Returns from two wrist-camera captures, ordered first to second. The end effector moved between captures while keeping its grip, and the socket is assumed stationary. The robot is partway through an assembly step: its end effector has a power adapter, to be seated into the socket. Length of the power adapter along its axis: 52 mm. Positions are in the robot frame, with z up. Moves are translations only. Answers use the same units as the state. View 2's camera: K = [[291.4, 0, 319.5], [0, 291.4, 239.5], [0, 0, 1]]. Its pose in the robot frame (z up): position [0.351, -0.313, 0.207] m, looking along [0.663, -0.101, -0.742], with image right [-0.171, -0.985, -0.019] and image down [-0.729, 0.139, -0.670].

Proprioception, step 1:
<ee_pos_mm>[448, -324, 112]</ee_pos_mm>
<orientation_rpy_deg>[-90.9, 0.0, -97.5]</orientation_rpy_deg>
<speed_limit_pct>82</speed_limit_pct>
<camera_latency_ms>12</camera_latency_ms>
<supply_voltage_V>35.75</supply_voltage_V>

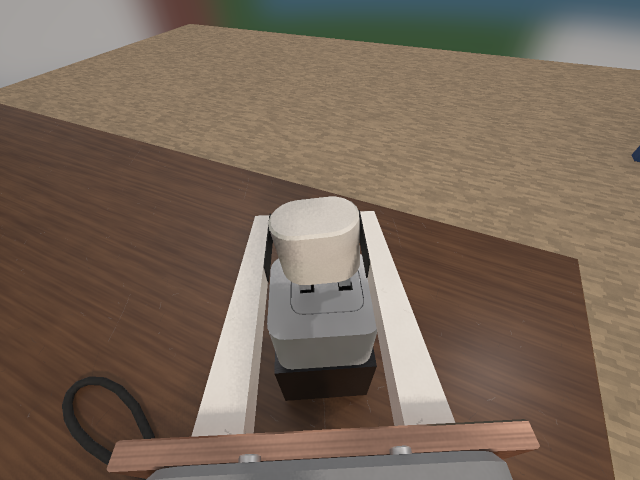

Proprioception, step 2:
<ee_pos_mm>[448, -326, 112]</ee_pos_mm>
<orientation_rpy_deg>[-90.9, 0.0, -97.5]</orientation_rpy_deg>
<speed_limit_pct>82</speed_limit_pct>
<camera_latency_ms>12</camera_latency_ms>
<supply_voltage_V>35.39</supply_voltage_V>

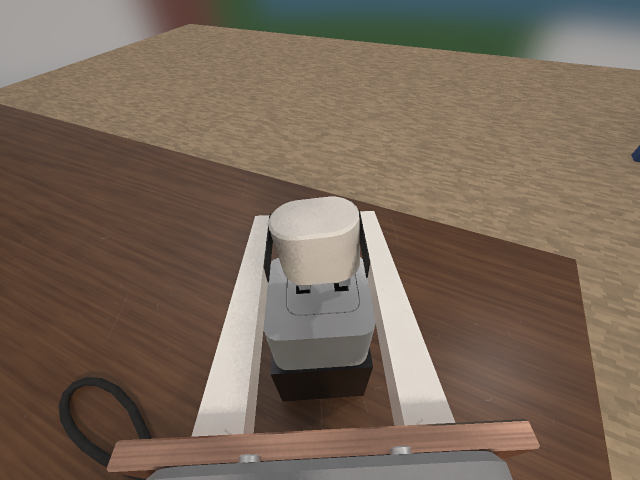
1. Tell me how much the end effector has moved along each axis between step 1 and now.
[0, -2, 0]
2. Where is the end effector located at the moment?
[448, -326, 112]
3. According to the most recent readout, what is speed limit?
82%
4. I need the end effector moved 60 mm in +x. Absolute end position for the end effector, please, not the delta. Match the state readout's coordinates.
[508, -326, 112]
